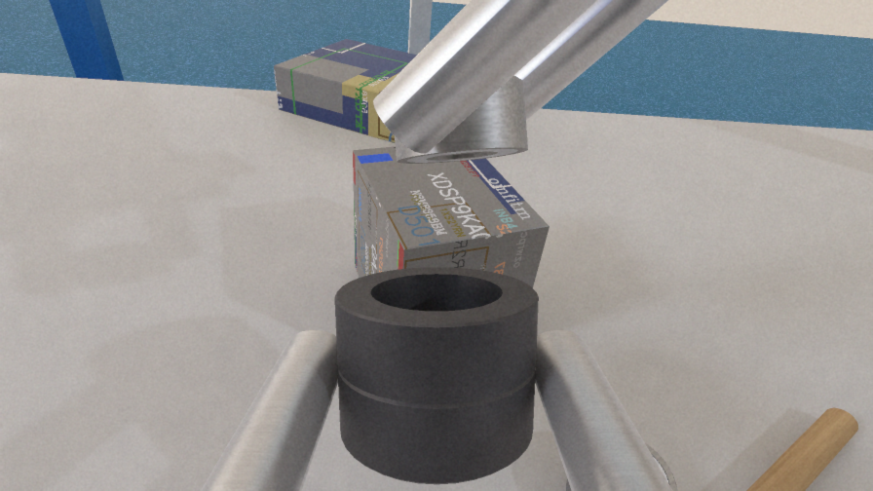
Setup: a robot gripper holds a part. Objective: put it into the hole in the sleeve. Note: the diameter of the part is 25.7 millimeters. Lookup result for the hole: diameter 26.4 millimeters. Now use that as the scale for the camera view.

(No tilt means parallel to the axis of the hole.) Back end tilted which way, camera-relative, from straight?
Away from the camera.
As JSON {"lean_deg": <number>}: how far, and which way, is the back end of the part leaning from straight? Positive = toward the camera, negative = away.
{"lean_deg": -5}
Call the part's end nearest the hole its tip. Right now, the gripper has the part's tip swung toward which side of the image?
Right
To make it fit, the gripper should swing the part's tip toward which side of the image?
Left
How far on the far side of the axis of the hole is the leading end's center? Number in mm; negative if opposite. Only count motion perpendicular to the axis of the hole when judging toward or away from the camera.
3.0
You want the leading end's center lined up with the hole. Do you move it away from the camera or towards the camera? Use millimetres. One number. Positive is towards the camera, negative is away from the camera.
3.0
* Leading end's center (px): (461, 156)
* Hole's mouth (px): (436, 290)
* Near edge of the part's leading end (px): (463, 150)
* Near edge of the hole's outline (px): (434, 311)
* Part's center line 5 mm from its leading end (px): (459, 130)
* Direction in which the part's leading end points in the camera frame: [0.09, 0.99, 0.10]
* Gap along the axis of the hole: 26.5 mm
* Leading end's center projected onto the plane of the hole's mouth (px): (460, 286)
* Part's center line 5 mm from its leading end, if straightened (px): (462, 130)
